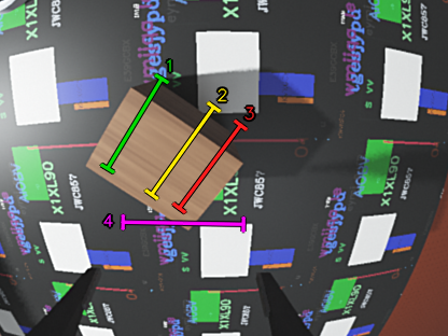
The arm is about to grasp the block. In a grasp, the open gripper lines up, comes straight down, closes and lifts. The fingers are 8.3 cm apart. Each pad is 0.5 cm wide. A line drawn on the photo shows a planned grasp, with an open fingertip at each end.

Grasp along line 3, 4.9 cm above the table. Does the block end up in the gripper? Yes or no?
Yes
